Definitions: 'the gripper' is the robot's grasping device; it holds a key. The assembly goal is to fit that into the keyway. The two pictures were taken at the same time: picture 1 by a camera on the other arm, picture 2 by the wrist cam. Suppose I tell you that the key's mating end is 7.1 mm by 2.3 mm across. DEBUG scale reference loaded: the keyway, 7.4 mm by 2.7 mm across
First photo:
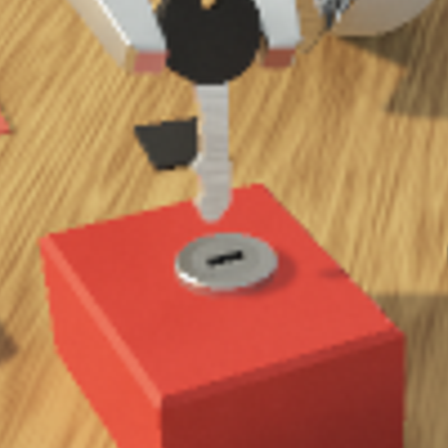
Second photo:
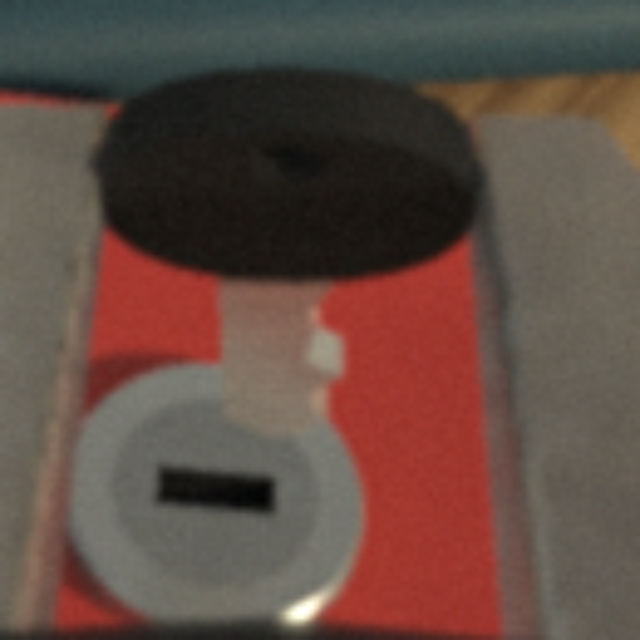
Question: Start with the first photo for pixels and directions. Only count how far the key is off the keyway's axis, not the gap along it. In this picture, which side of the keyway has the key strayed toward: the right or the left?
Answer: It has strayed toward the left.

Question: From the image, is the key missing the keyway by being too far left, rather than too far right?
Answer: Yes

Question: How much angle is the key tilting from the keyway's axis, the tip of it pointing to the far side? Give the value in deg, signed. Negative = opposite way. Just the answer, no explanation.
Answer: -16

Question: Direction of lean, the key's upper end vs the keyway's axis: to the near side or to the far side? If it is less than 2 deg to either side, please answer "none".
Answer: Far side

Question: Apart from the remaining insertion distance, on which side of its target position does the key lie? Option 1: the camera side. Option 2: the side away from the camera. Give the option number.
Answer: 1

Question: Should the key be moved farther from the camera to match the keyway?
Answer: Yes
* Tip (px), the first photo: [209, 220]
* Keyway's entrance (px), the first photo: [225, 258]
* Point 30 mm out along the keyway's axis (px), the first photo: [216, 114]
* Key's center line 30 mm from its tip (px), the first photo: [208, 54]
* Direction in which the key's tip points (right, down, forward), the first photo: [-0.06, 0.92, 0.40]
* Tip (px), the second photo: [283, 416]
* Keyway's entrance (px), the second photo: [215, 490]
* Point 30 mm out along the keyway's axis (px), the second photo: [300, 198]
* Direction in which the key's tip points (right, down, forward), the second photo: [0.00, 0.56, 0.83]
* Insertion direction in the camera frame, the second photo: [-0.17, 0.73, 0.67]
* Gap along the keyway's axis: 9 mm
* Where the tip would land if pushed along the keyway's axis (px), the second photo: [258, 497]
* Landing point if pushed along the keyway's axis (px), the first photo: [212, 261]
